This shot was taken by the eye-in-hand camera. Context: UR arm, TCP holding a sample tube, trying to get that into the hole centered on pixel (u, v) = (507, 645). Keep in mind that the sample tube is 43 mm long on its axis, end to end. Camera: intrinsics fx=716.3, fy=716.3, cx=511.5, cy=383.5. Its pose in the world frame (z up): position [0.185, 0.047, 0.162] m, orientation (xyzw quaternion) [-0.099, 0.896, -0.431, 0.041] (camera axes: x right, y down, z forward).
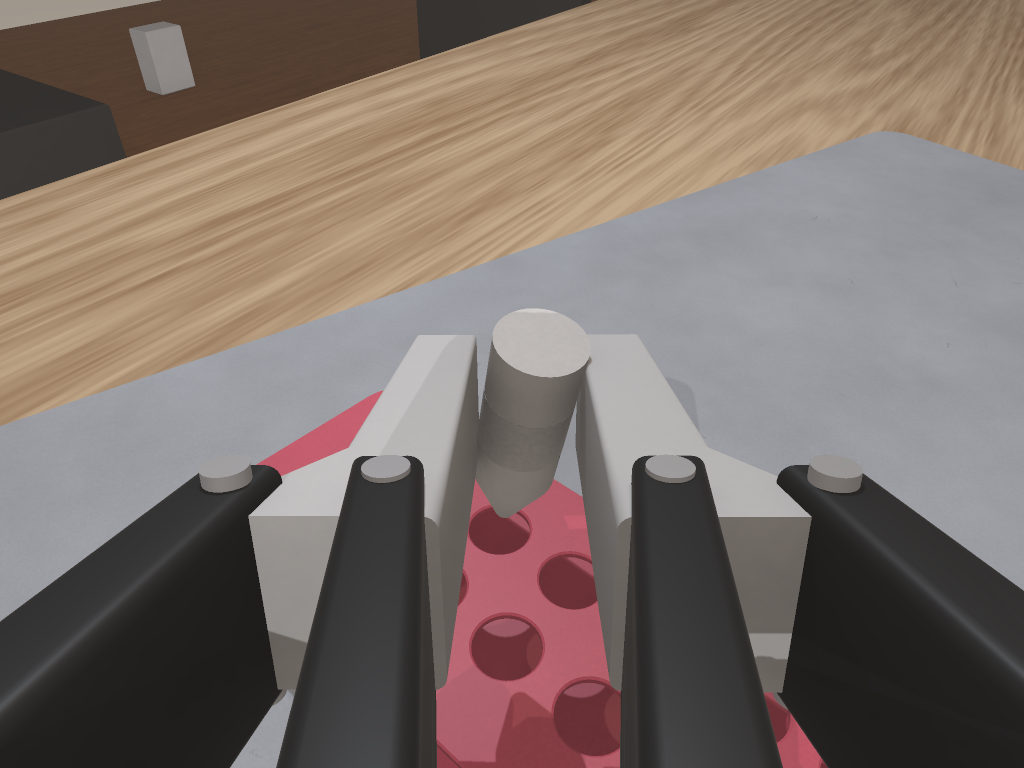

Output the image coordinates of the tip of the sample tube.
[504, 509]
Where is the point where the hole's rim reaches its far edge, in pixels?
[507, 614]
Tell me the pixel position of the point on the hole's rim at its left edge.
[471, 645]
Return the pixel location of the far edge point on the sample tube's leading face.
[504, 501]
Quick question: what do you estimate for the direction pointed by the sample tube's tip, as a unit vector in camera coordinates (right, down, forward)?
[-0.13, 0.68, 0.72]
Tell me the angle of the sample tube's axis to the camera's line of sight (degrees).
34
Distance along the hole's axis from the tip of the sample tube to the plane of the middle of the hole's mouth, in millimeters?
33 mm
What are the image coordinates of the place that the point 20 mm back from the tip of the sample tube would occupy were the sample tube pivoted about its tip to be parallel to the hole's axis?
[505, 429]
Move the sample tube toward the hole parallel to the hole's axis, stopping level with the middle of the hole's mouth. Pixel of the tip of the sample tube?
[503, 612]
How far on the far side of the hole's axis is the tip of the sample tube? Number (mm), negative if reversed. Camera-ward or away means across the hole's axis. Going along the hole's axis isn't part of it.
+8
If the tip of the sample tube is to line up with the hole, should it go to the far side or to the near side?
near side
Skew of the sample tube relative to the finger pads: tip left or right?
left
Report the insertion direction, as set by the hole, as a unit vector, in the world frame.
[0.00, 0.00, -1.00]
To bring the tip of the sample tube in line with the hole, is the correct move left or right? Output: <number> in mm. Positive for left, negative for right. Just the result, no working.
-1
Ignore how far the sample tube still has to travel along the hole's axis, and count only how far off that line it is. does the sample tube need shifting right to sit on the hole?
yes
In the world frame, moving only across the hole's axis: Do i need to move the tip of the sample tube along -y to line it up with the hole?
no
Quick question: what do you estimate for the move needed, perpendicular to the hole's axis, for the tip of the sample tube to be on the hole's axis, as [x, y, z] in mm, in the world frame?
[-2.4, 7.3, 0.0]
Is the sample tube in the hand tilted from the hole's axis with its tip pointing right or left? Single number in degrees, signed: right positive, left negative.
-7
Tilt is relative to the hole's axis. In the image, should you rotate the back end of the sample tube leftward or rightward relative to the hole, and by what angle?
Leftward, 7°
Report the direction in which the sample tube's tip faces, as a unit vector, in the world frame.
[0.14, -0.11, -0.98]
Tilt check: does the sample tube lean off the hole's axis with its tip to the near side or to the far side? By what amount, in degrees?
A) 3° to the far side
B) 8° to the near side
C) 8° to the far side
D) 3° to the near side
C
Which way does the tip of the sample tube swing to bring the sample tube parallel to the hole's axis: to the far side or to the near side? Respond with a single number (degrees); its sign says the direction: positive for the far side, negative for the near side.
-8
